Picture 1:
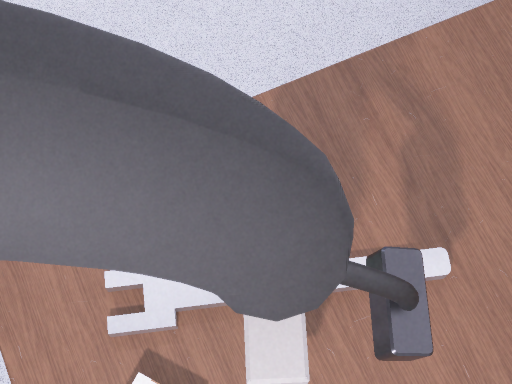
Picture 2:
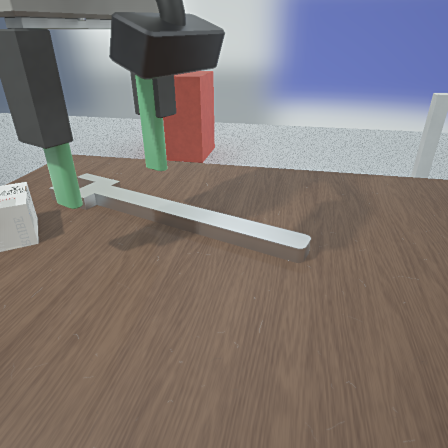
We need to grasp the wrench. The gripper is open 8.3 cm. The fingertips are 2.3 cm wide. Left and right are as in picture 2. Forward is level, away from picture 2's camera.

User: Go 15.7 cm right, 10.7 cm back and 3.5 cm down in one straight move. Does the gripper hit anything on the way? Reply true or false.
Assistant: false
